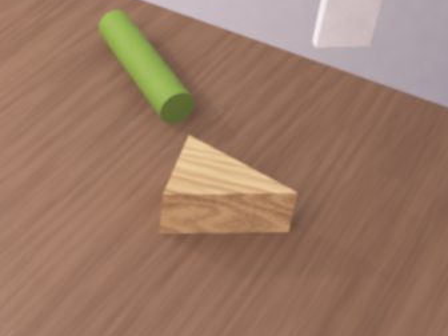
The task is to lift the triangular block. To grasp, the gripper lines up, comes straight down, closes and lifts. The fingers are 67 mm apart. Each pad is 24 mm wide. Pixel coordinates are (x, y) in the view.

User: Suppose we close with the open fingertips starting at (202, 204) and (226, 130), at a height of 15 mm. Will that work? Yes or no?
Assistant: No
